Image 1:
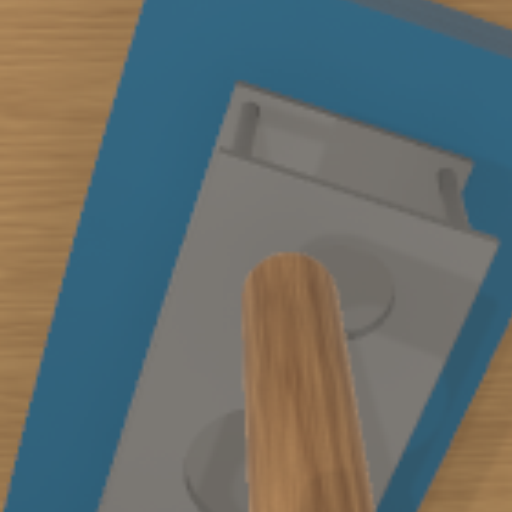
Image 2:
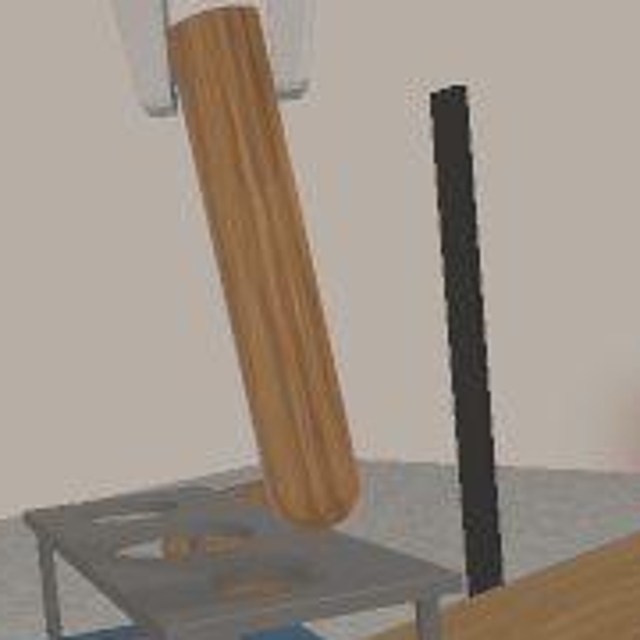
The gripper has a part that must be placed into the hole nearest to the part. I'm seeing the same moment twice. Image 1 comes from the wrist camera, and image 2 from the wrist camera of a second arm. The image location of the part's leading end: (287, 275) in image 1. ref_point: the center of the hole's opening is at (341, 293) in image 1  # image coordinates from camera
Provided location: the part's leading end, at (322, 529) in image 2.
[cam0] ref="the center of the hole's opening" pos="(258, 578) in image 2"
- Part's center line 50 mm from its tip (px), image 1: (302, 425)
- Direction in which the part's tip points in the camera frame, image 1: [-0.08, -0.48, 0.87]
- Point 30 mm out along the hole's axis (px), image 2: (245, 440)
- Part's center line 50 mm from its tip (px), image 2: (272, 300)
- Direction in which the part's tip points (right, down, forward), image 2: [0.22, 0.97, 0.05]
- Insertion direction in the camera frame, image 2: [0.10, 0.99, 0.08]
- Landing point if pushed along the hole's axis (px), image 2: (326, 572)
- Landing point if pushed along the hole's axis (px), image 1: (288, 256)
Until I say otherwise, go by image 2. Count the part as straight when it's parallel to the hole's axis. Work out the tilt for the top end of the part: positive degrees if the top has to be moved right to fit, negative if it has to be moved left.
+7°
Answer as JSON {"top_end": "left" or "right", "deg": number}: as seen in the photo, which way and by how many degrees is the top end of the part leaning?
{"top_end": "left", "deg": 7}
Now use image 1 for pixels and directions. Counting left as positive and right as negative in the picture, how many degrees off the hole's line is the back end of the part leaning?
-5°
